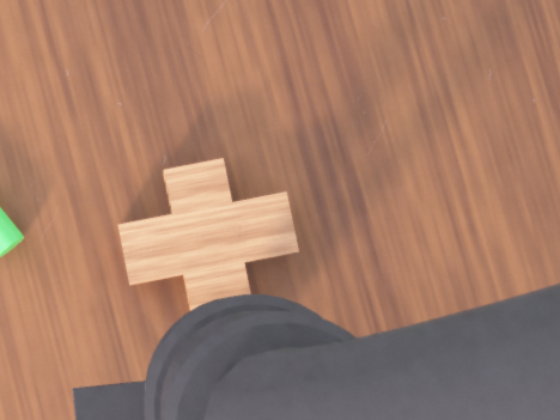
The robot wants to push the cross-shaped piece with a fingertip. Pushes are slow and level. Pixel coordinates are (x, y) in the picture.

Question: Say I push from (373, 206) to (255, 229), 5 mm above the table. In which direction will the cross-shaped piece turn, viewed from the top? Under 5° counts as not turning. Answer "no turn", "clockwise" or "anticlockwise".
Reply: no turn
